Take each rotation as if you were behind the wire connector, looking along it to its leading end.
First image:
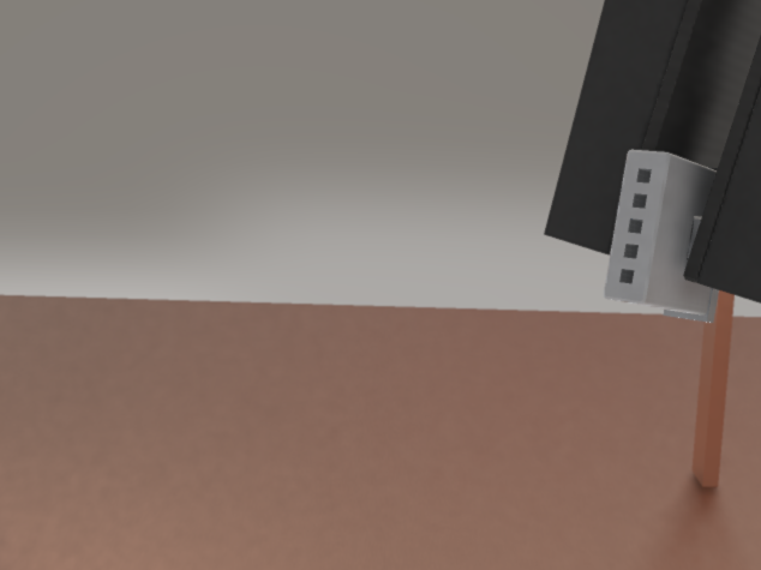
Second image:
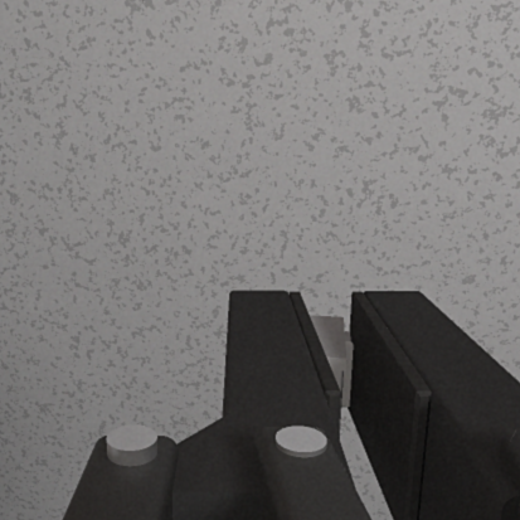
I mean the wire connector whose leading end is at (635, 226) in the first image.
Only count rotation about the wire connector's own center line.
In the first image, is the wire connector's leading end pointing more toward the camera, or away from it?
Toward
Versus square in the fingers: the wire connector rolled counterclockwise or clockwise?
Clockwise
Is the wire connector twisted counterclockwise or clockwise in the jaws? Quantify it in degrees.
Clockwise, 9 deg
